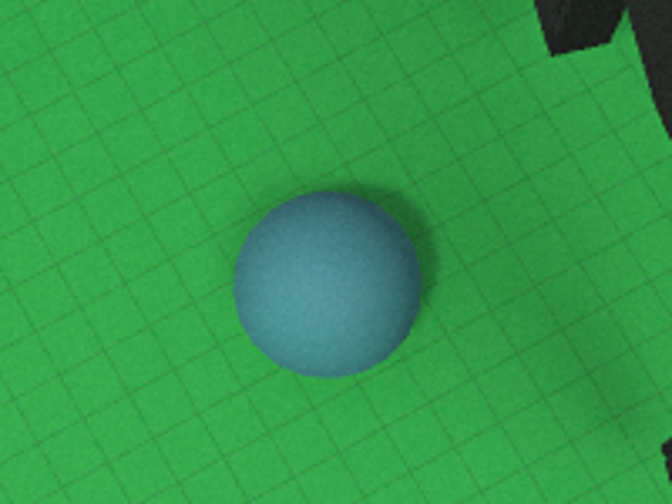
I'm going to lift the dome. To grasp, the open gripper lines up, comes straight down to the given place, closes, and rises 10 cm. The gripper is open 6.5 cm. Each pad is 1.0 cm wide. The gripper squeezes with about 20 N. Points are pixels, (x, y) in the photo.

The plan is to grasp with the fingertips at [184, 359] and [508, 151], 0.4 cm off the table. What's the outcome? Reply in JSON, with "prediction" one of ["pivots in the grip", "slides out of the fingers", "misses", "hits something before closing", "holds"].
{"prediction": "holds"}
